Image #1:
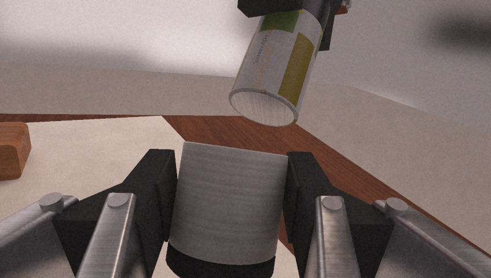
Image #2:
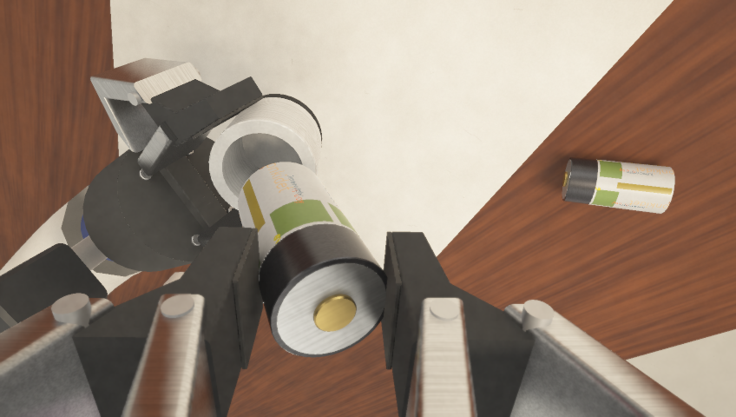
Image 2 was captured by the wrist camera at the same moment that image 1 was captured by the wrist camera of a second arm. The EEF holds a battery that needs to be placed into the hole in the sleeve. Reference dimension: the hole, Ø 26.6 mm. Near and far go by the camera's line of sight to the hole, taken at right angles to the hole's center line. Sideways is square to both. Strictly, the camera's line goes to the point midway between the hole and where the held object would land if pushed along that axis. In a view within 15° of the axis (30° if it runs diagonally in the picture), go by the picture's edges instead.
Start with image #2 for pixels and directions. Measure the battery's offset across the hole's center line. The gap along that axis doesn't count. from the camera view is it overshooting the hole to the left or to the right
to the right
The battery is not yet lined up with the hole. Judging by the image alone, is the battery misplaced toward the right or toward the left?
Toward the right
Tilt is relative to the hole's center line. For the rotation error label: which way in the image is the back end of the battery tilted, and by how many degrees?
Right, 19°
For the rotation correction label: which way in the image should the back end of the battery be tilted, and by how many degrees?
Left, 19°
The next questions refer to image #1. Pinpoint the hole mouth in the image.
(236, 148)
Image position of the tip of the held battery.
(262, 110)
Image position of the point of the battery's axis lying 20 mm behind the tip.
(277, 64)
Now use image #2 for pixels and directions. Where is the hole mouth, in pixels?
(263, 172)
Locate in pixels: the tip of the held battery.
(282, 201)
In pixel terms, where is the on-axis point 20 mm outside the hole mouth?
(251, 199)
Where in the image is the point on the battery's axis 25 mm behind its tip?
(303, 245)
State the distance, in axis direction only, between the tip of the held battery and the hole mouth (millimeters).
14.9
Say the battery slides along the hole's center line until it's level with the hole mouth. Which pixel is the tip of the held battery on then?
(288, 181)
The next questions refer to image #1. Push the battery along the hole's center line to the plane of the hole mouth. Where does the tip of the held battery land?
(256, 151)
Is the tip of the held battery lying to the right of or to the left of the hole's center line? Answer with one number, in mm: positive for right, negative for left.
6.8
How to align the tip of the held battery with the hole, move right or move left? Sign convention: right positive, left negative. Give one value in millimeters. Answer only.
-6.8
